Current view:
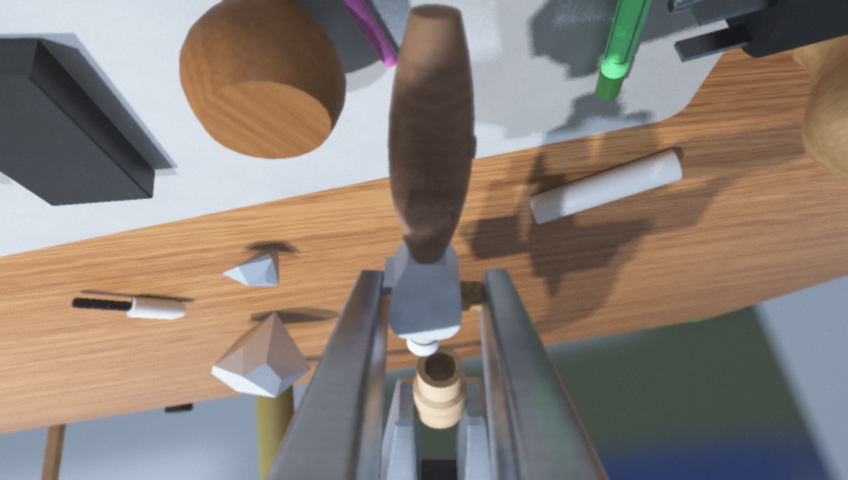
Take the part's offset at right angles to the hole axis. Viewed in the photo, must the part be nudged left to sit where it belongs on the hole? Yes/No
No
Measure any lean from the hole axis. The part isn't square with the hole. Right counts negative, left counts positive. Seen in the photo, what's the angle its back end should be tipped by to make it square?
3°
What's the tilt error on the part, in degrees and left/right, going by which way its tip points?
3° left
